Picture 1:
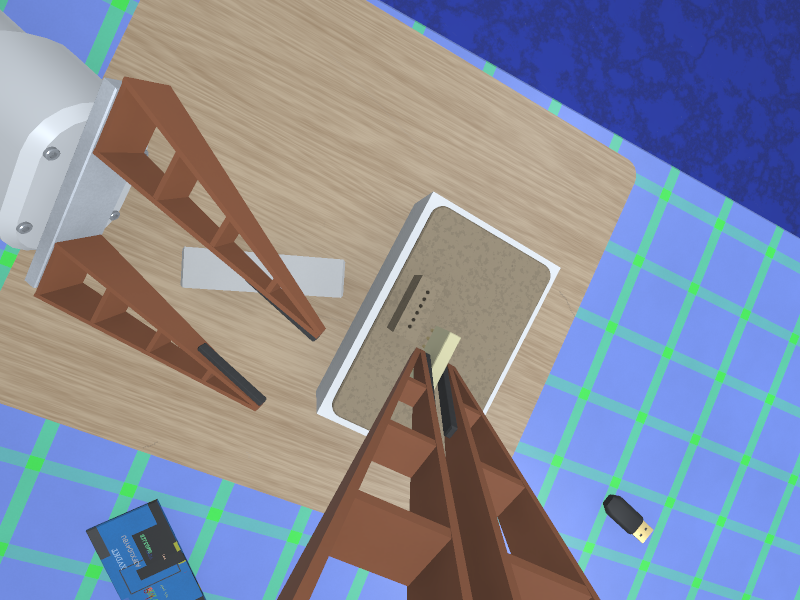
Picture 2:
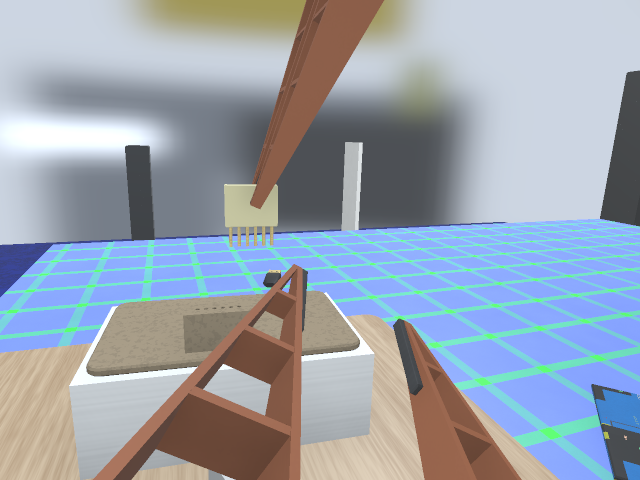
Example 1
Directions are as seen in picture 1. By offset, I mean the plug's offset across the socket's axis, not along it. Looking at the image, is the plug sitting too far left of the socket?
Yes
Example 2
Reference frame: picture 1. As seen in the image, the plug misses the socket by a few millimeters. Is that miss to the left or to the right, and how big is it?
To the left, 5.3 mm
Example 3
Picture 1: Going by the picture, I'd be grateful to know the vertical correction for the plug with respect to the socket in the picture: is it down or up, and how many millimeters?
Up, 13.7 mm
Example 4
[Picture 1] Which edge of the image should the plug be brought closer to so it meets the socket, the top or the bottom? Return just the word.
top
